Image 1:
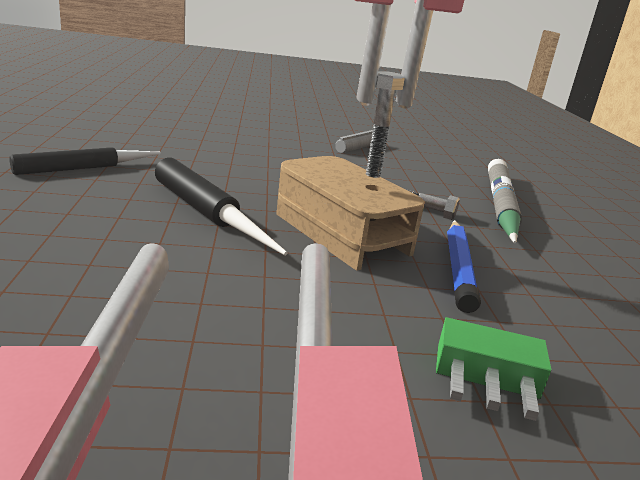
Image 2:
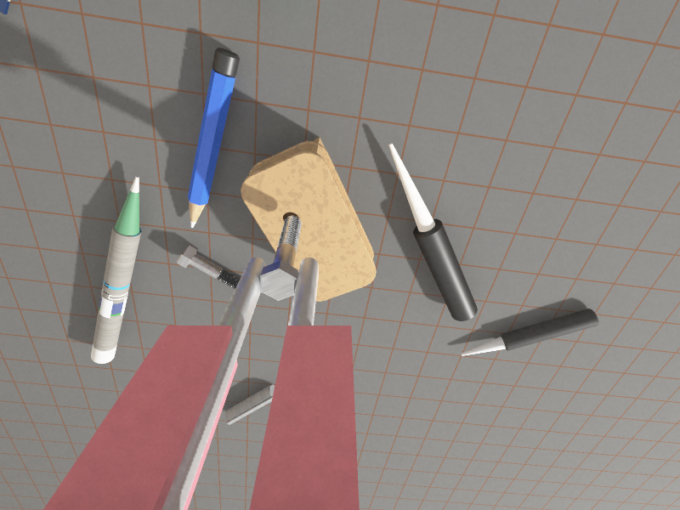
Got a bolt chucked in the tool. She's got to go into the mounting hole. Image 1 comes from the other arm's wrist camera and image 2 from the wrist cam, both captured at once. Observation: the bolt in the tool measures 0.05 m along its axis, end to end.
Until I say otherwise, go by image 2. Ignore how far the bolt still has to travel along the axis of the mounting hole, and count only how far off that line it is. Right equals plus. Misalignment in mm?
1.3 mm
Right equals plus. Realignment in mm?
-1.3 mm
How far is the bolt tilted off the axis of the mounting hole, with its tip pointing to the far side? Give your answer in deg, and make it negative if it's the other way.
0
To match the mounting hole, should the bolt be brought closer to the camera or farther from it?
Farther
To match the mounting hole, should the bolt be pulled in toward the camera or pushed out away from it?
Pushed out
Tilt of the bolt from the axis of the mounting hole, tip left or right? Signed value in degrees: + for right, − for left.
0
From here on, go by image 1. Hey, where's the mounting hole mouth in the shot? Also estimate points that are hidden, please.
[373, 187]
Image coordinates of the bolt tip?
[373, 175]
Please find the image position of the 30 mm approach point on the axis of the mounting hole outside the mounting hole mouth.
[383, 129]
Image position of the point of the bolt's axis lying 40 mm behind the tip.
[386, 94]
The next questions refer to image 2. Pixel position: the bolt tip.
[292, 222]
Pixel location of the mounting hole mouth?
[290, 220]
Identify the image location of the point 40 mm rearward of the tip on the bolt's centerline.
[281, 271]
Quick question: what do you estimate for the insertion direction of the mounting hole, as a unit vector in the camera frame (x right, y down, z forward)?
[0.00, -0.52, 0.85]
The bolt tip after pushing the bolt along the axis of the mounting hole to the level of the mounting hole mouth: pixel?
[294, 216]
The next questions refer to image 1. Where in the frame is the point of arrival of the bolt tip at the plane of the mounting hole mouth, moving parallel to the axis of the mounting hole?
[370, 189]
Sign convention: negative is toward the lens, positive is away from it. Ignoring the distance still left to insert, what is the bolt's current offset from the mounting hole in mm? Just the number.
-2.6
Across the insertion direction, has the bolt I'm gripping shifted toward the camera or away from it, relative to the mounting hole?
It has shifted toward the camera.
